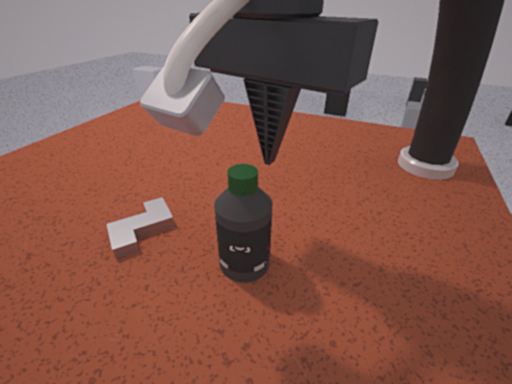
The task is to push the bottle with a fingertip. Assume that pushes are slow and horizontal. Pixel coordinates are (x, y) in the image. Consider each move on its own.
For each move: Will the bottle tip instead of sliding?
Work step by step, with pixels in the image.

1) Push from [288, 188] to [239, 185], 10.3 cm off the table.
Center of mass: [244, 229]
The push is 10.3 cm up, and the edge of the base is 2.8 cm past the center of mass.
Tipping takes table friction over about 0.3, and most tables have more.
Answer: Yes

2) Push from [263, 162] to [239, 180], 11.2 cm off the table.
Center of mass: [244, 229]
The push is 11.2 cm up, and the edge of the base is 2.8 cm past the center of mass.
Tipping takes table friction over about 0.2, and most tables have more.
Answer: Yes
